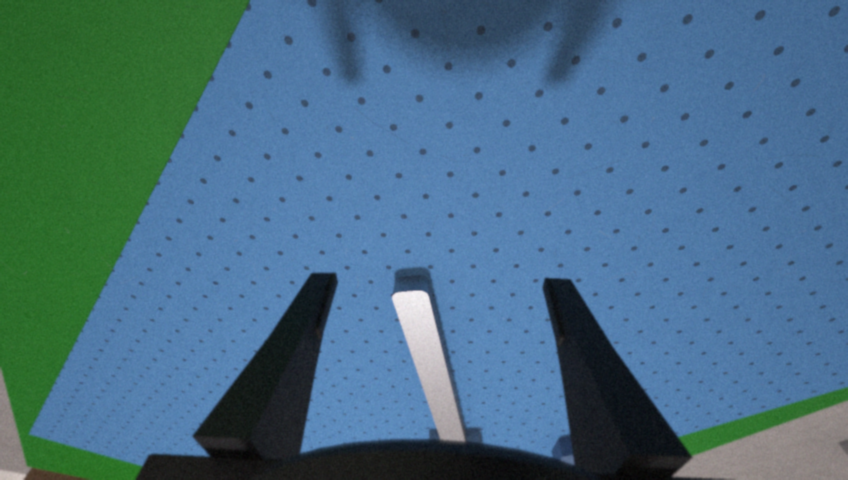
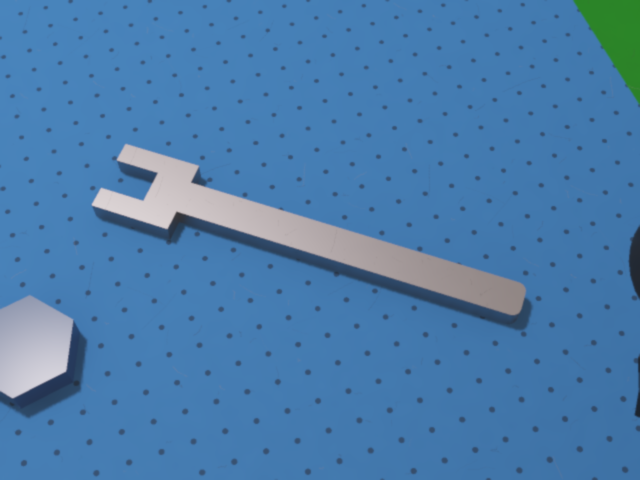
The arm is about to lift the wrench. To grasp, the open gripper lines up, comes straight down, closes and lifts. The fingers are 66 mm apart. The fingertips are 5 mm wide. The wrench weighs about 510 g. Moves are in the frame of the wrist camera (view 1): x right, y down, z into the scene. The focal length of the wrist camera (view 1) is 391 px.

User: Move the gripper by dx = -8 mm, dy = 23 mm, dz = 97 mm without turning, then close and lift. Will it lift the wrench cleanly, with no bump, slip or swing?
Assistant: No.

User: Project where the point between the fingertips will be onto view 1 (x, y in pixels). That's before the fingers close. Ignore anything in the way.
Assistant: (418, 302)

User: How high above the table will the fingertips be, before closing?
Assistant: 8 mm

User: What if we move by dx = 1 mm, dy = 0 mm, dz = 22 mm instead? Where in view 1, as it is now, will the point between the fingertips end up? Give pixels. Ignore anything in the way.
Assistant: (440, 273)

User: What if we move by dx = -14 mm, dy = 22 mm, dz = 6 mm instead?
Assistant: (396, 344)
